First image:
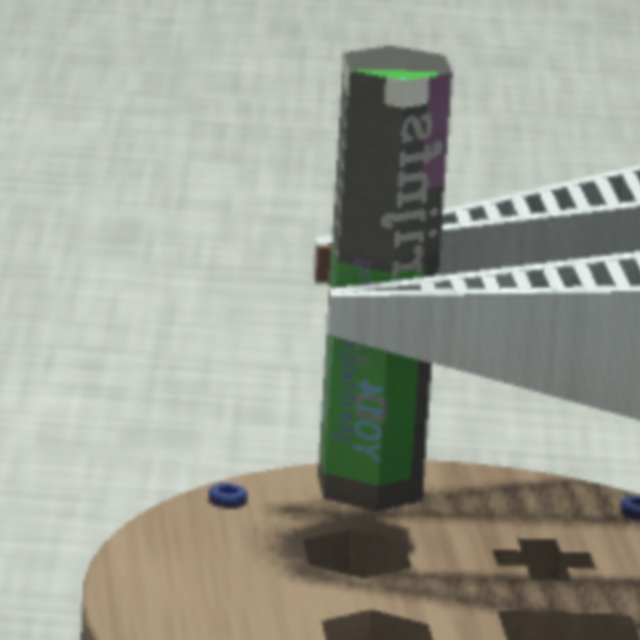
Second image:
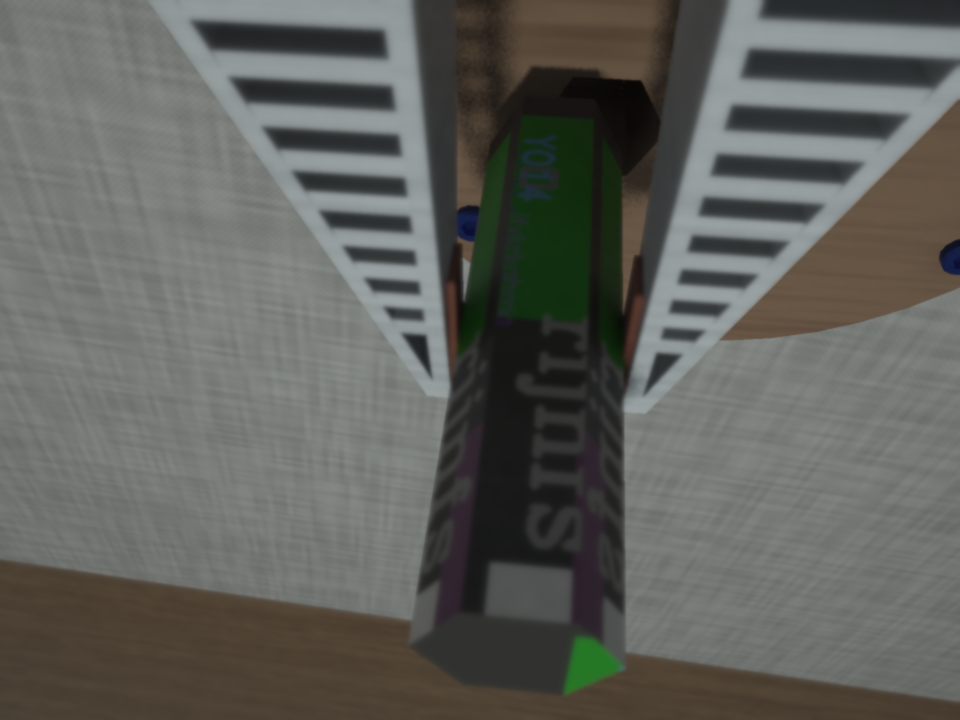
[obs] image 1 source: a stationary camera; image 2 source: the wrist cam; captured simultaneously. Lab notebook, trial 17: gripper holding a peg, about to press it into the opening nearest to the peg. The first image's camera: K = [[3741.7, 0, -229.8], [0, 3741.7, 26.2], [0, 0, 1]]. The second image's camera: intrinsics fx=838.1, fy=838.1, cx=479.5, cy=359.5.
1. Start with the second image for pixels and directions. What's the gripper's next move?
Move the peg 6.5 mm right and 2.6 mm away from the camera. Then push it straight in.
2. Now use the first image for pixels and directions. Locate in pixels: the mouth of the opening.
[357, 553]
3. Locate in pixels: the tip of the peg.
[369, 488]
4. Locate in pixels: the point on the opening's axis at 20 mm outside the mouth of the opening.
[364, 441]
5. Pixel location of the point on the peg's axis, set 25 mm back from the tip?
[378, 347]
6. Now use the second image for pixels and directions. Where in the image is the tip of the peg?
[555, 147]
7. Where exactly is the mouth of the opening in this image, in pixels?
[601, 128]
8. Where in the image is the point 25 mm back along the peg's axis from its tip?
[546, 268]
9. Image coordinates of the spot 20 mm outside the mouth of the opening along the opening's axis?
[599, 214]
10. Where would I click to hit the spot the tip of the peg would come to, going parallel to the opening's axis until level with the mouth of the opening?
[558, 113]
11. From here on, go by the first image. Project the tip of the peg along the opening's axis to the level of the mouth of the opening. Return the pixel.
[366, 537]
